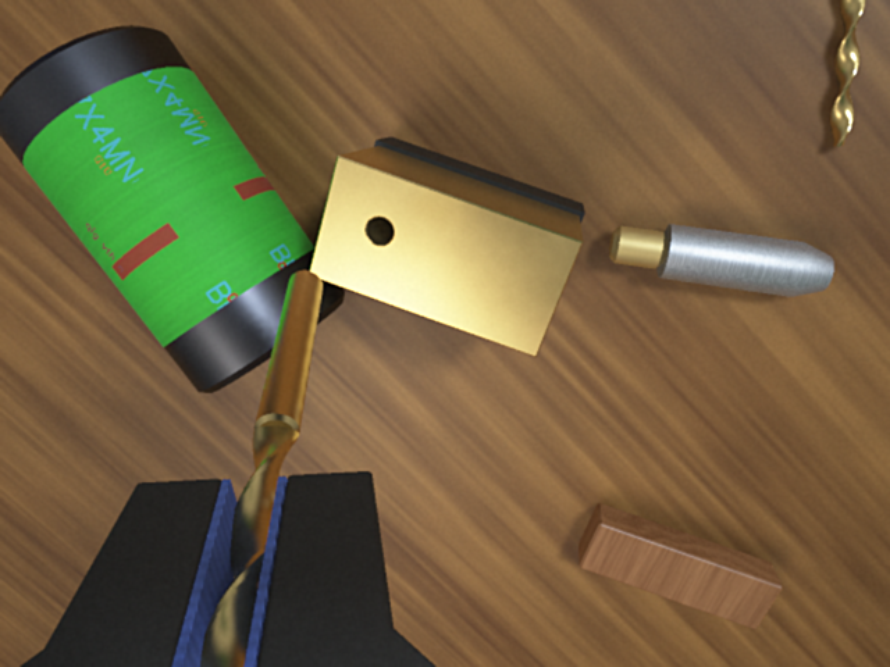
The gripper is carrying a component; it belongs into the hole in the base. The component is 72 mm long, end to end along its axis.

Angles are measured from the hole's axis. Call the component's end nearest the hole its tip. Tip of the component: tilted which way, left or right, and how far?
13° to the left

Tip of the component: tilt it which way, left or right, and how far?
13° to the right

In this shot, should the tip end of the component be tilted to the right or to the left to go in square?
It should be tilted to the right.

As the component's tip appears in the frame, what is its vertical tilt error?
Tip tilted up

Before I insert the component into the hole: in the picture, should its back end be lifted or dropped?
Lifted
